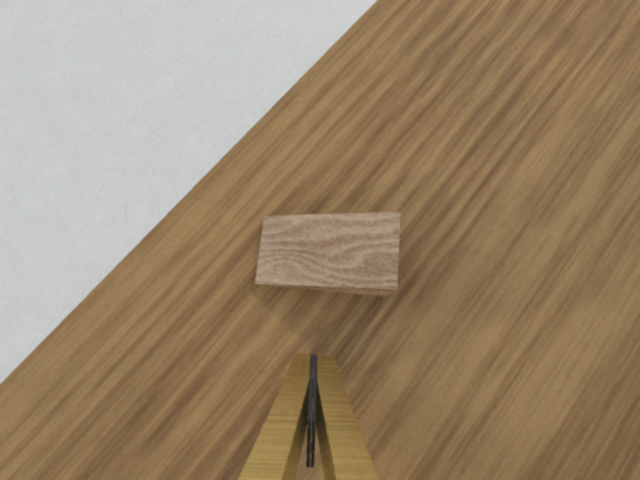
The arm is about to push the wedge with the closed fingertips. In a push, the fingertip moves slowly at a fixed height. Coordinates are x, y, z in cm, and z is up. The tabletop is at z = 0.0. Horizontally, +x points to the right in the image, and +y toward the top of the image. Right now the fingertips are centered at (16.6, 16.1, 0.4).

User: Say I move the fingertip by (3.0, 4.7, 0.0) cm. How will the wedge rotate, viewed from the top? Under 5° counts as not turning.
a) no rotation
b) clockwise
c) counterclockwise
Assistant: c
